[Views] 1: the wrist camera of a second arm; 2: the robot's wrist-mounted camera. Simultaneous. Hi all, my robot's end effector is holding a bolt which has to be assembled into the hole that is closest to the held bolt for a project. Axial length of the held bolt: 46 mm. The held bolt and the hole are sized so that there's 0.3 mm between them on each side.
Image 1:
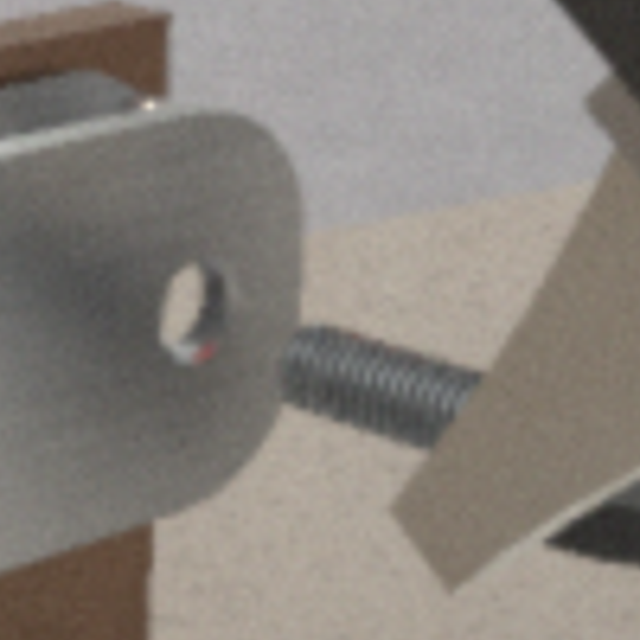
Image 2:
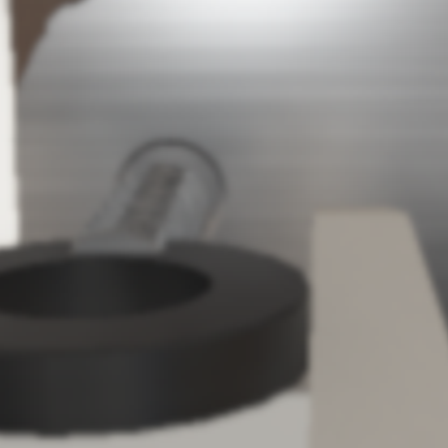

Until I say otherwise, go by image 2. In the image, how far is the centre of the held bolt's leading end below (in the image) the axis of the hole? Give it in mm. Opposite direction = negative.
-1

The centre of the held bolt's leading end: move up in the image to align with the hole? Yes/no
no

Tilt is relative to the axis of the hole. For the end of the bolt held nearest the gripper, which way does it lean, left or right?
left

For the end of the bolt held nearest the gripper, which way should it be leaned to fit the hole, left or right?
right
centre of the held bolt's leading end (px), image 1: [304, 364]
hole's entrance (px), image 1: [199, 311]
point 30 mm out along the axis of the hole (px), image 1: [469, 408]
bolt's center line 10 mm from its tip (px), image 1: [402, 395]
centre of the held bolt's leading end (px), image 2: [162, 210]
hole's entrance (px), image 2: [170, 195]
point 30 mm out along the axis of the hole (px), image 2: [150, 283]
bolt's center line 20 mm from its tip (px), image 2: [124, 272]
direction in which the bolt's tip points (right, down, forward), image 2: [0.00, -0.27, 0.96]
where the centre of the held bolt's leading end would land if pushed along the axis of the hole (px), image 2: [169, 180]
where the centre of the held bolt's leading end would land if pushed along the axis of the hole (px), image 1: [199, 325]
